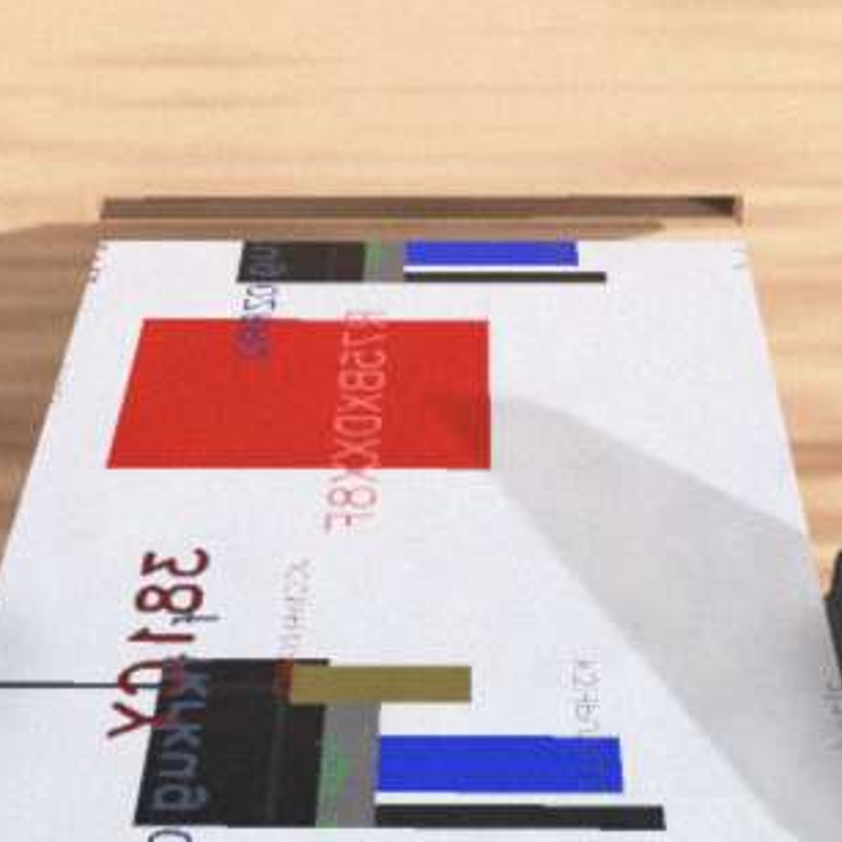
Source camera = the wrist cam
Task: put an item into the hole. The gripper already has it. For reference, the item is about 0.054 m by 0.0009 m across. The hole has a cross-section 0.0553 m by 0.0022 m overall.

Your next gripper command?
Move the item 0.6 mm left. Then slide it straight in.
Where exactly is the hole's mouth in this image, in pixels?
(415, 211)
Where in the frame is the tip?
(421, 244)
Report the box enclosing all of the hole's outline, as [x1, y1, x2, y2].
[98, 199, 733, 223]
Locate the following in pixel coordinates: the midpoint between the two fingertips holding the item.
(403, 614)
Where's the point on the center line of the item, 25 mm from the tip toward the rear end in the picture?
(413, 417)
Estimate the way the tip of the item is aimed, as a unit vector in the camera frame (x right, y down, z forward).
[0.02, -0.41, 0.91]
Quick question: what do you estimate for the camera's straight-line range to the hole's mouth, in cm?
18.8 cm
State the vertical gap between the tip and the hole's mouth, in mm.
5.4 mm
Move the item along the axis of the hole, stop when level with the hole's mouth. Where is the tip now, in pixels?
(422, 212)
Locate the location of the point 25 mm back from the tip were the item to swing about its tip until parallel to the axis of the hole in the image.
(416, 417)
